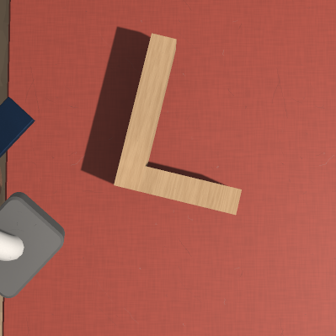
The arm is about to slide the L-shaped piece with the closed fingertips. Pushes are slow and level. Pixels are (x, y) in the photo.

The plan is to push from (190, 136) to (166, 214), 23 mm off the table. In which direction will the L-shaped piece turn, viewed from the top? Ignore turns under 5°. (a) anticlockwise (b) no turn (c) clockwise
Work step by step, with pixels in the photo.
In the photo, it goes mostly down.
The center of mass is at (162, 143).
The push's line passes right of the center of mass.
Pushing down, right of the center of mass, turns it clockwise.
Answer: c
